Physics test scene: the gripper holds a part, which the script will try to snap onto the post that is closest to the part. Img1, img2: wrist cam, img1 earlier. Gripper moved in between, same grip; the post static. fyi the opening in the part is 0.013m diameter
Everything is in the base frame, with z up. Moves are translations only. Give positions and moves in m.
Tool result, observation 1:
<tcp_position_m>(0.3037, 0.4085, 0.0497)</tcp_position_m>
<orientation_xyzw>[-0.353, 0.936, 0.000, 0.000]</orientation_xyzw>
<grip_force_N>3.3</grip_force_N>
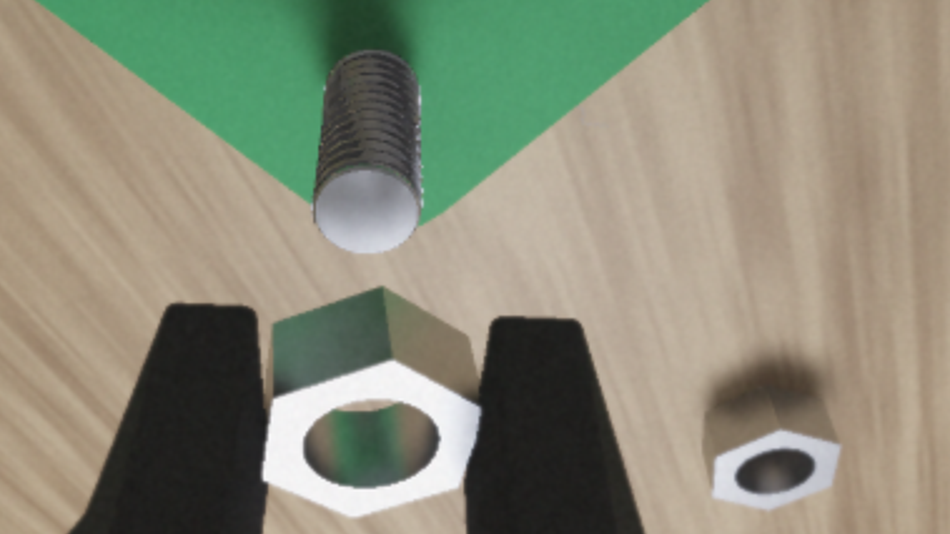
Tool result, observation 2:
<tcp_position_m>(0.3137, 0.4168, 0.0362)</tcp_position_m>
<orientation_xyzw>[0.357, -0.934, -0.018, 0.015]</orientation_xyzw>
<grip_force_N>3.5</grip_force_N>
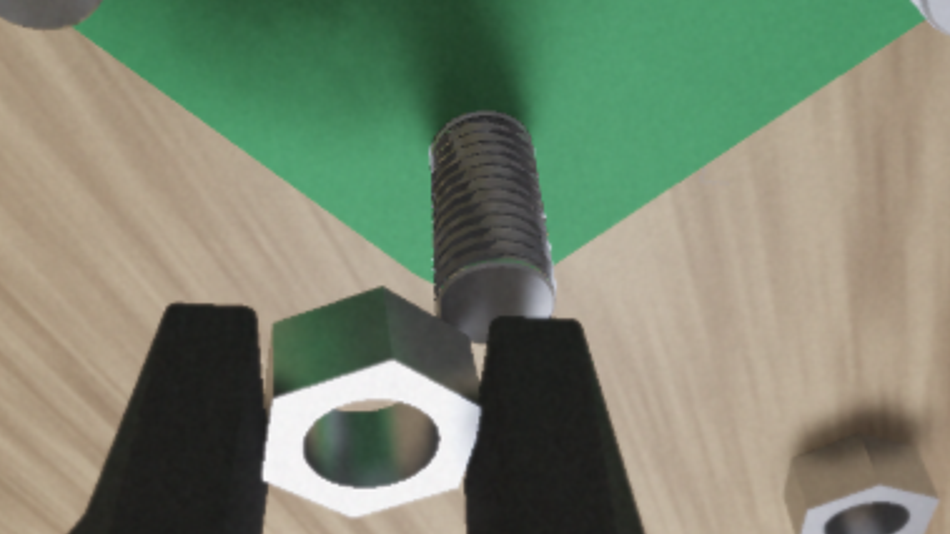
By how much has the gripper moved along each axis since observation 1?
(0.0100, 0.0083, -0.0135)

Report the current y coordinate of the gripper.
0.4168

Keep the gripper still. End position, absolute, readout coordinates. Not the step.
(0.3137, 0.4168, 0.0362)
